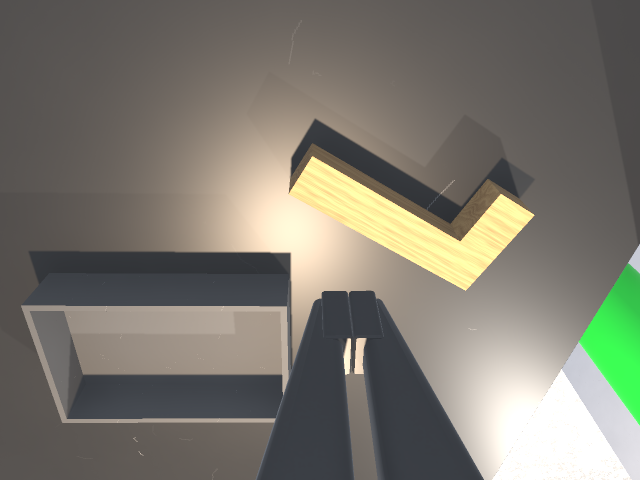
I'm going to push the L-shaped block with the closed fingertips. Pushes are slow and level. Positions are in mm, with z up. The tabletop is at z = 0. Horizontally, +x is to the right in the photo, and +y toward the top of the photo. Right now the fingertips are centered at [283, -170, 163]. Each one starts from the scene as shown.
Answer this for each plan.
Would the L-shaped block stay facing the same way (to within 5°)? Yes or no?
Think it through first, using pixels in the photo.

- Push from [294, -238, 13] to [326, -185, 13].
Center of mass: [413, 219]
Path: [345, 248] to [405, 165]
Looking along the push, its line passes 25 mm left of the center of mass.
Pushing on the left turns it clockwise.
Answer: No

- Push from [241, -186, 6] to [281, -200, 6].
Center of mass: [413, 219]
Path: [255, 164] to [324, 186]
Looking along the push, its line passes 1 mm left of the center of mass.
That leaves almost no lever to turn it.
Answer: Yes

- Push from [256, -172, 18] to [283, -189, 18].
Center of mass: [413, 219]
Path: [278, 147] to [329, 176]
The line of the push goes through the center of mass.
That leaves almost no lever to turn it.
Answer: Yes
